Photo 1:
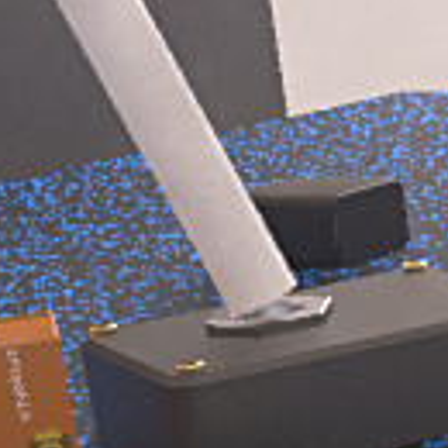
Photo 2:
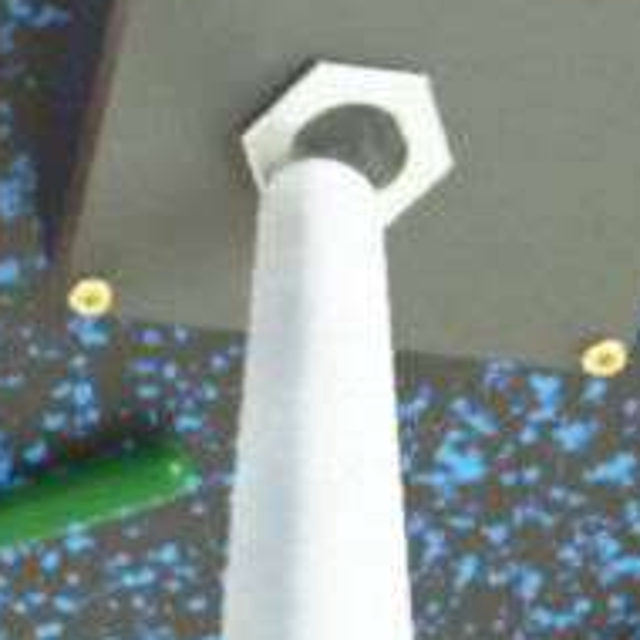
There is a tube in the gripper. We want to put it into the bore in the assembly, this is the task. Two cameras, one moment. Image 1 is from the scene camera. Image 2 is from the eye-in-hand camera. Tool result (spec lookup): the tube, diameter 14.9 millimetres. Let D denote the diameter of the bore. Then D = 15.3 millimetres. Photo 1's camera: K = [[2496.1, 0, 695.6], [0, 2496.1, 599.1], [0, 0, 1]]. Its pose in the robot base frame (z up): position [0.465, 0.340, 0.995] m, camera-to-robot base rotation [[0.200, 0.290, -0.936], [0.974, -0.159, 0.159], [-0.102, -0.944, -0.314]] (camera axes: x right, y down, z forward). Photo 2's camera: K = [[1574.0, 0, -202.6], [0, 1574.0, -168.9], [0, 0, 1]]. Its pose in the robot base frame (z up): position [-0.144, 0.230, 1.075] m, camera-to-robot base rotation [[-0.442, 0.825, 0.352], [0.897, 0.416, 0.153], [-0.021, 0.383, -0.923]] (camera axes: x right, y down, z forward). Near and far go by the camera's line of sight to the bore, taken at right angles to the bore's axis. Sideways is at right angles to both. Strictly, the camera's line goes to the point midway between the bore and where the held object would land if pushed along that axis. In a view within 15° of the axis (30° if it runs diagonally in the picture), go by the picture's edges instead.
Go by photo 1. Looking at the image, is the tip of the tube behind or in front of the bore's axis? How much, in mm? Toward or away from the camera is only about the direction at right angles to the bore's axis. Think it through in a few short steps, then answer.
Photo 1: tip at [264, 299], bore at [268, 309]
Photo 2: tip at [318, 213], bore at [348, 153]
Let g be the gap along the axis, d the offset away from photo 1's camera, and s the offset to the right in photo 1
s ≈ -0.6 mm
In photo 1 it looks 2.2 mm out along the axis: 0.98 g + 0.18 d = 2.2
In photo 2 it looks -7.1 mm across the axis (right is positive): 0.84 d + 0.54 s = -7.1
Solving: g = 3.7 mm, d = -8.1 mm
Answer: In front, 8.1 mm
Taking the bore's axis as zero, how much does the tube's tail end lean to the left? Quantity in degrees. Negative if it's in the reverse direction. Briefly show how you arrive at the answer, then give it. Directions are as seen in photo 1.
Tip at [264, 299]
50 mm back along its center line: [144, 82]
If it were straight, that would be at [225, 57]
The difference has a component of 84.8 px to the left
At about 5.01 px/mm, that's 84.8 / 5.01 = 16.9 mm
Its tail end leans asin(16.9 / 50) = 20° that way, so its tip points to the right
Answer: 20
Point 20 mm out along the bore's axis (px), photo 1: [253, 216]
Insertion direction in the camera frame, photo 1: [0.10, 0.94, 0.31]
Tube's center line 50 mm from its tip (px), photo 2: [317, 418]
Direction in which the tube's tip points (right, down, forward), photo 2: [0.31, -0.20, 0.93]
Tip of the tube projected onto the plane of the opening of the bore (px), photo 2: [311, 196]
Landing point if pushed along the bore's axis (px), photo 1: [267, 317]
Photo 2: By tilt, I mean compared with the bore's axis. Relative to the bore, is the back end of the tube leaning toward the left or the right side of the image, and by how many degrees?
Toward the left side, 10 degrees
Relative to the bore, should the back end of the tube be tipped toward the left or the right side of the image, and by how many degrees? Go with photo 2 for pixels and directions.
Toward the right side, 10 degrees
